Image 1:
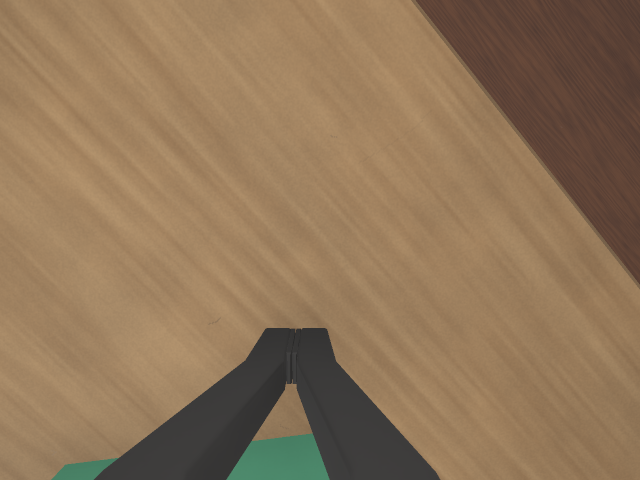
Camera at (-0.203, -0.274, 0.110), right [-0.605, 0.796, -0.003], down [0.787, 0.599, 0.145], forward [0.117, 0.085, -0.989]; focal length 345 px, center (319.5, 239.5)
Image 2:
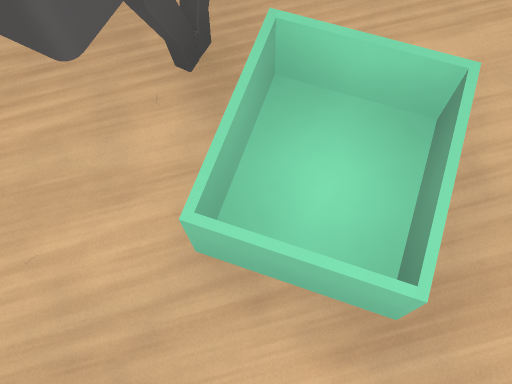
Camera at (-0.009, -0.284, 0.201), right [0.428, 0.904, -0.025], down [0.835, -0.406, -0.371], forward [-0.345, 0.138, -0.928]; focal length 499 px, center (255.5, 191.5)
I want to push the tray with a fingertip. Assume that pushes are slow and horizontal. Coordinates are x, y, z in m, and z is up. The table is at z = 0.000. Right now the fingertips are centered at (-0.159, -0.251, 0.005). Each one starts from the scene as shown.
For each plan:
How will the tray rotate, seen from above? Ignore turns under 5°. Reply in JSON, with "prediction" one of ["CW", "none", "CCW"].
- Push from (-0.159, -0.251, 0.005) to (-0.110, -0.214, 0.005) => {"prediction": "CW"}
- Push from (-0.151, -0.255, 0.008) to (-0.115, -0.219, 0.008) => {"prediction": "CW"}
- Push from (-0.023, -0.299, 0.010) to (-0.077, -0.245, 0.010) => {"prediction": "CW"}
